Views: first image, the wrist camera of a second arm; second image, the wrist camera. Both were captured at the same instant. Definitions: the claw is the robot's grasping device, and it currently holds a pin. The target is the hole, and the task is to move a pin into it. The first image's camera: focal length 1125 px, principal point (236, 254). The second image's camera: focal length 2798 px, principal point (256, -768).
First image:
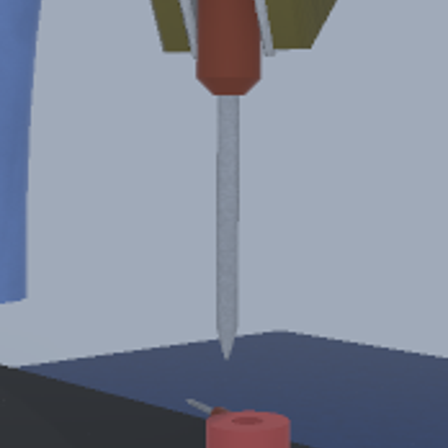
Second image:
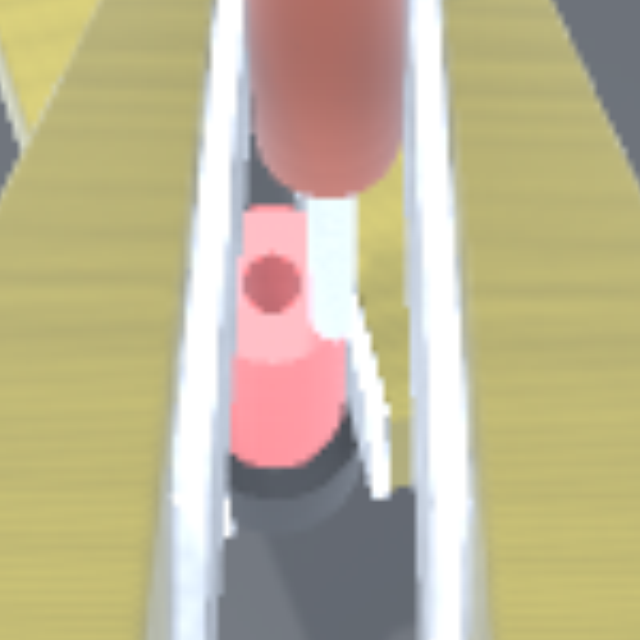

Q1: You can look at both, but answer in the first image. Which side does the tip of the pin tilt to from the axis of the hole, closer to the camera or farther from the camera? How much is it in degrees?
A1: farther, 0.6°
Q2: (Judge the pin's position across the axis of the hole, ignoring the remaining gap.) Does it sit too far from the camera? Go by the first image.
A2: Yes.
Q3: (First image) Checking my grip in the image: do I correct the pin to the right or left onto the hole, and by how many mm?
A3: Right, 2.2 mm
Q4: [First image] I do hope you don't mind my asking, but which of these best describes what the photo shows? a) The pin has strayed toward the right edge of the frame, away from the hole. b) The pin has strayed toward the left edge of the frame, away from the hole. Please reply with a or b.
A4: b
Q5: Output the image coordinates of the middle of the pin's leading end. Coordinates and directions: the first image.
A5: (226, 359)
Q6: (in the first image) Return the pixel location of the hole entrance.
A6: (247, 420)
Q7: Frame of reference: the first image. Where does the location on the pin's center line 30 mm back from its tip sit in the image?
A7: (228, 85)
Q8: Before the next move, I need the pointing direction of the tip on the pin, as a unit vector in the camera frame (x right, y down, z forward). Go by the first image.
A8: [-0.01, 0.99, 0.10]
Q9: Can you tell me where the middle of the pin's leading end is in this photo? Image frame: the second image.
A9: (333, 338)
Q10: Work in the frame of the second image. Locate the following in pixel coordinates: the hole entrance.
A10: (272, 283)
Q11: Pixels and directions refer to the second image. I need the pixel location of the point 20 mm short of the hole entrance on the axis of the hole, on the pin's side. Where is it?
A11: (269, 156)
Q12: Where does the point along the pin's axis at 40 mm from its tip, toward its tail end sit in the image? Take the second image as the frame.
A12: (326, 44)
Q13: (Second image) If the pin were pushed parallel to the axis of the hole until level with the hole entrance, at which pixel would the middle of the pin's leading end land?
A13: (332, 369)
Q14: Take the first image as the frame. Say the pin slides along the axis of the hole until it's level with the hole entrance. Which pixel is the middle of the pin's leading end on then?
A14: (227, 409)
